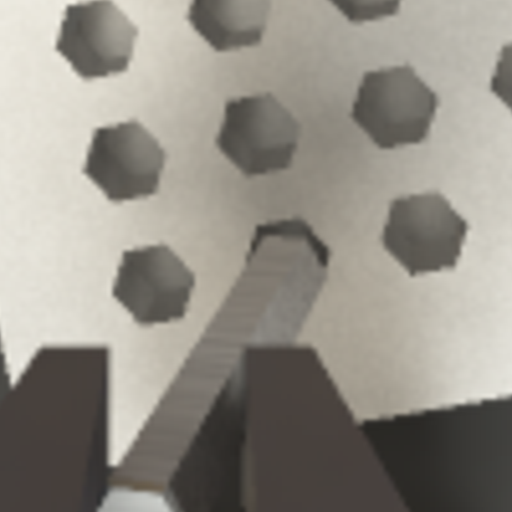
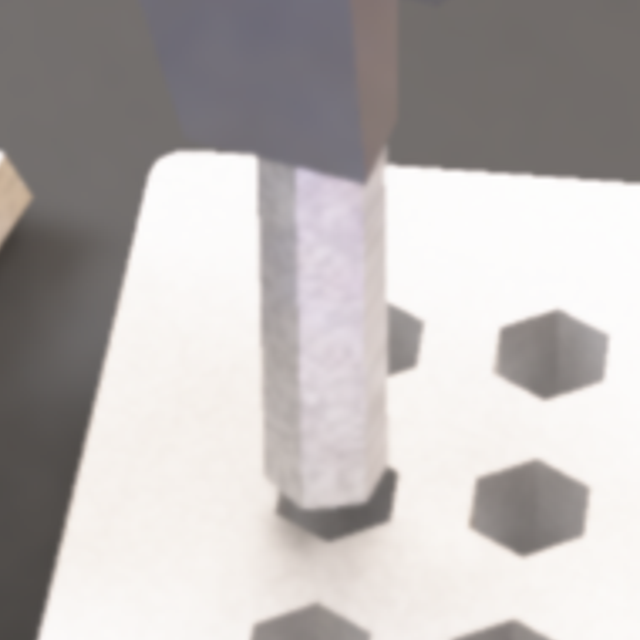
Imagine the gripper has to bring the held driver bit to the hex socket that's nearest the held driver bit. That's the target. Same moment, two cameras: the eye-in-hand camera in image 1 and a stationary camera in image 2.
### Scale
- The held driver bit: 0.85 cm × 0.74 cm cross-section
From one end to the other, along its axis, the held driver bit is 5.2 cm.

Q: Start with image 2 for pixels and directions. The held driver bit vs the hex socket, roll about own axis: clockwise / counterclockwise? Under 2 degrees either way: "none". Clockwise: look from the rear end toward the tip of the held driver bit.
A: Clockwise
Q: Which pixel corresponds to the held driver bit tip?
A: [326, 475]
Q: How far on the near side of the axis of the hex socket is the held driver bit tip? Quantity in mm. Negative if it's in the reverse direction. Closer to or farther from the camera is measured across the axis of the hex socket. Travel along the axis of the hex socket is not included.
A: -0.2
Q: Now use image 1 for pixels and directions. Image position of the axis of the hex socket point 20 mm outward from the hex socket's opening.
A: [268, 331]
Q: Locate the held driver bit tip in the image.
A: [287, 271]
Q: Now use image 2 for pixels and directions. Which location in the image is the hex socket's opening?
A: [337, 492]
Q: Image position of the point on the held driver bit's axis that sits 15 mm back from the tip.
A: [323, 302]
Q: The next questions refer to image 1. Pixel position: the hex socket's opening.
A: [287, 259]
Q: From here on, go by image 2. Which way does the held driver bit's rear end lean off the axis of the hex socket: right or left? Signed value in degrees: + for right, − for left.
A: +1
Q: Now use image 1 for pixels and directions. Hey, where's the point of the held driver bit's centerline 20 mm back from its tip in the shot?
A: [242, 350]
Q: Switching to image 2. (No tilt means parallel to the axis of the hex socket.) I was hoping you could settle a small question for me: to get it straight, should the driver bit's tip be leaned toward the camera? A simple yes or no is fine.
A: No
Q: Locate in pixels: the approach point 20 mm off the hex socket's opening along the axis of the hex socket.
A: [329, 285]
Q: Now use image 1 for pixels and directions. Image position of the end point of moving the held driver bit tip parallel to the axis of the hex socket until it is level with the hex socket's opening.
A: [288, 266]
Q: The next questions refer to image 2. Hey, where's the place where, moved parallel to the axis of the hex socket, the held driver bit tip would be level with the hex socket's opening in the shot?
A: [326, 490]
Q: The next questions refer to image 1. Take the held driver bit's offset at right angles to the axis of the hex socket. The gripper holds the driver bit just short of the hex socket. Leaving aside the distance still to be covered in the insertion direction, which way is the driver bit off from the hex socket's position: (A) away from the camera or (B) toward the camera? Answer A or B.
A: A
